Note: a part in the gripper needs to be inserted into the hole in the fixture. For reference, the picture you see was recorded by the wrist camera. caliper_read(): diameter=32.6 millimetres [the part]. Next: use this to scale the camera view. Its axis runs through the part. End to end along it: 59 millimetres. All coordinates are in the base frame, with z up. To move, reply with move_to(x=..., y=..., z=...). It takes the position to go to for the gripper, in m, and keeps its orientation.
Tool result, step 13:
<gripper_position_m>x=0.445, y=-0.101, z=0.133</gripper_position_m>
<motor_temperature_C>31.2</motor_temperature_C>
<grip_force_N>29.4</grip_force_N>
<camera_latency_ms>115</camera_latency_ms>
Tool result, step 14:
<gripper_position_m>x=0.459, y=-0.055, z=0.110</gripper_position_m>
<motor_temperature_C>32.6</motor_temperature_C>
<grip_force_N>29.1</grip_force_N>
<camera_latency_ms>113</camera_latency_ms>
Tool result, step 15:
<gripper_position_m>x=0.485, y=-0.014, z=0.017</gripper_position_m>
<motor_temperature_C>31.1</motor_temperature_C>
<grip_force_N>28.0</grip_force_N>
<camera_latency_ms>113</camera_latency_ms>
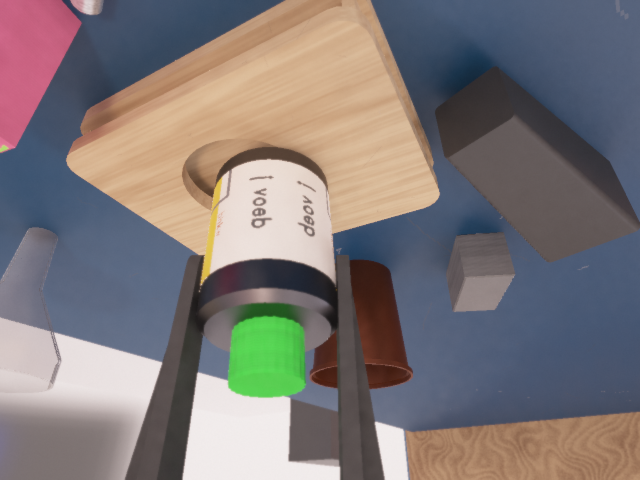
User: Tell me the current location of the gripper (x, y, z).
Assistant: x=0.485, y=-0.014, z=0.017

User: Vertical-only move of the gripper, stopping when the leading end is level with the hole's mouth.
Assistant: move_to(x=0.485, y=-0.014, z=0.014)

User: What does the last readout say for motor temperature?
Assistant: 31.1 C

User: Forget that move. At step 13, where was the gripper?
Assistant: x=0.445, y=-0.101, z=0.133
